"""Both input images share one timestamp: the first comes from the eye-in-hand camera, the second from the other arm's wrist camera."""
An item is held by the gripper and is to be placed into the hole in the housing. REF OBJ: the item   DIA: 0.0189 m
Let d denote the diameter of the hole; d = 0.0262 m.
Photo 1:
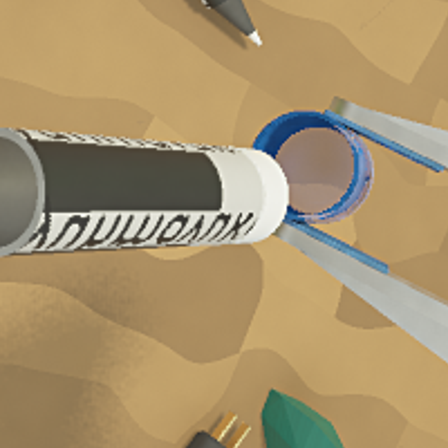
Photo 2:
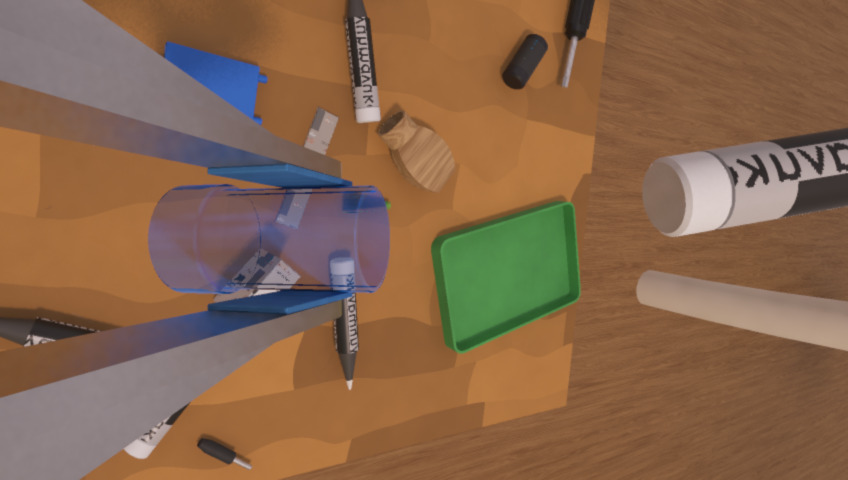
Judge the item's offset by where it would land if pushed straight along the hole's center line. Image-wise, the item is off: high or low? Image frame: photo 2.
High

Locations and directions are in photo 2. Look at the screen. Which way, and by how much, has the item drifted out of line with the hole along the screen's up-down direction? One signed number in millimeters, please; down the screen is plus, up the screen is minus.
-10 mm

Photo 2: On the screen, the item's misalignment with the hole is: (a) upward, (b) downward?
(a) upward

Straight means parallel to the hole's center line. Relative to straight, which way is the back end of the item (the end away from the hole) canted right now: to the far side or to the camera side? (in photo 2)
Far side

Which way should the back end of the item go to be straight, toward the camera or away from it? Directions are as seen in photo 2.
Toward the camera, by 19°.

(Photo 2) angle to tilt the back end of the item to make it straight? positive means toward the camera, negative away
+19°

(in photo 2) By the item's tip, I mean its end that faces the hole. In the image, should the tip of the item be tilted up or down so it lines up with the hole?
up
